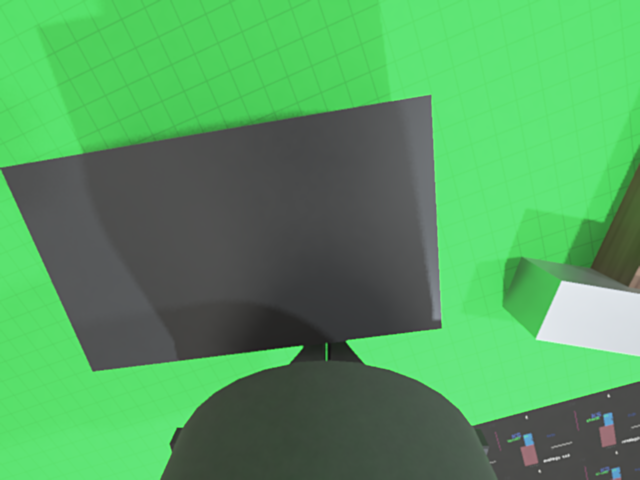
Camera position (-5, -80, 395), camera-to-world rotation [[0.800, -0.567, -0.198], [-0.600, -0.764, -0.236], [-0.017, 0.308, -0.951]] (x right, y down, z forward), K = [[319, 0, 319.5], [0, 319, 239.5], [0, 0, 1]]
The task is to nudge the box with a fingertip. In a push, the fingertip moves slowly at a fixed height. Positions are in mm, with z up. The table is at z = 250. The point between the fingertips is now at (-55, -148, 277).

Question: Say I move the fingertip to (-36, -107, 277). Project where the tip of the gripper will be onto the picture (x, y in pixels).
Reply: (304, 245)

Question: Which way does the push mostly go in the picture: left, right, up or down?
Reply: up

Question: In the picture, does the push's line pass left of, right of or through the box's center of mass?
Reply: Right of it

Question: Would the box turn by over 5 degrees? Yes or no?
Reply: Yes
